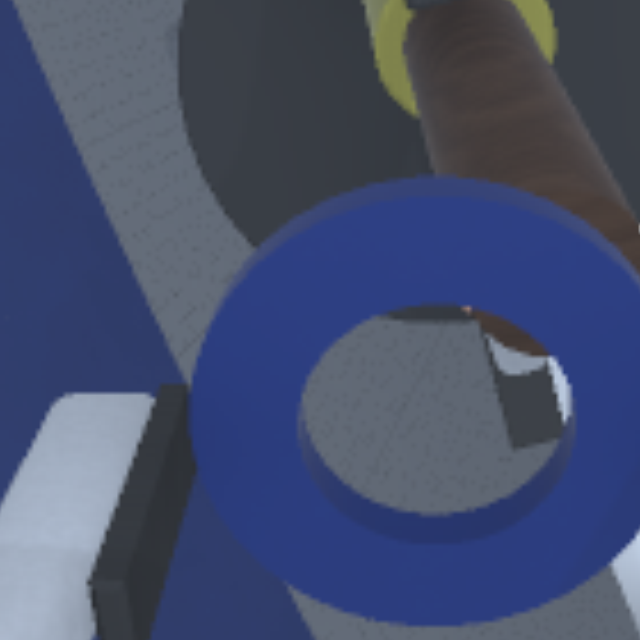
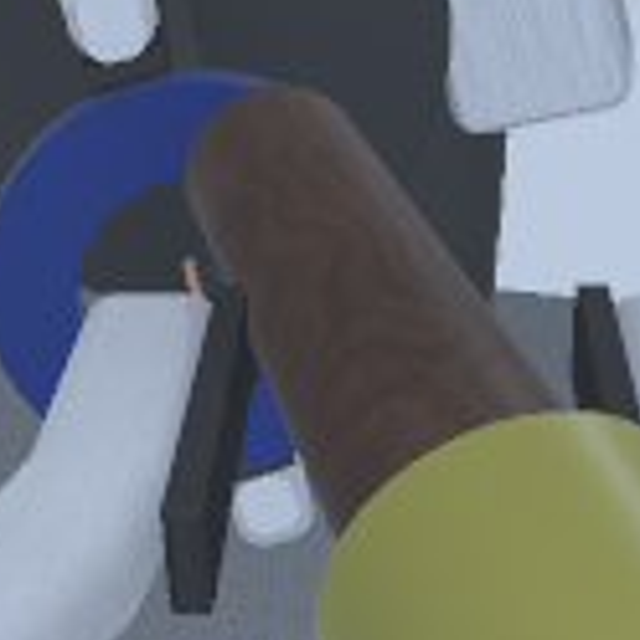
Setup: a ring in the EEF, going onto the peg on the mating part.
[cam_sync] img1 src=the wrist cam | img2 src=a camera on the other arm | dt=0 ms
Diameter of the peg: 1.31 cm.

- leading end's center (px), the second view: (197, 291)
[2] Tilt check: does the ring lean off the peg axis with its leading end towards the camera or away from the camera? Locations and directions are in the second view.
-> towards
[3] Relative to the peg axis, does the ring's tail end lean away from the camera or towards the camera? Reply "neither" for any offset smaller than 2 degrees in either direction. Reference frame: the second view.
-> away
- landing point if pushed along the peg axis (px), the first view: (432, 383)
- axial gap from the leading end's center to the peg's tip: 2.3 mm
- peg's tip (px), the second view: (274, 169)
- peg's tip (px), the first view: (559, 276)
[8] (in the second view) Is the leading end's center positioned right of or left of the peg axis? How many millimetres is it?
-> left, 9.1 mm
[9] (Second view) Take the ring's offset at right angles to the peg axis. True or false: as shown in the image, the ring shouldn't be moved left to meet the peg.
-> True
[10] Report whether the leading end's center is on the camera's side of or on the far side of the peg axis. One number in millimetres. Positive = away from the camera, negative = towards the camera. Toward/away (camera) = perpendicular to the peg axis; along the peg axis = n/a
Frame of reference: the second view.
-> 7.9
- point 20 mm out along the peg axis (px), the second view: (225, 82)
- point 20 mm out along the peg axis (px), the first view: (625, 443)
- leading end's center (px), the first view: (436, 402)
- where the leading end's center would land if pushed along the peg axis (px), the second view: (203, 305)
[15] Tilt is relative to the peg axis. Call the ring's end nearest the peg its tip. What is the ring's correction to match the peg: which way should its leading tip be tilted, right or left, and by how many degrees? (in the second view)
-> Right, 5 degrees
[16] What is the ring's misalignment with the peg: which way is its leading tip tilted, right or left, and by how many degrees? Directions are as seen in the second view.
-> Left, 5 degrees
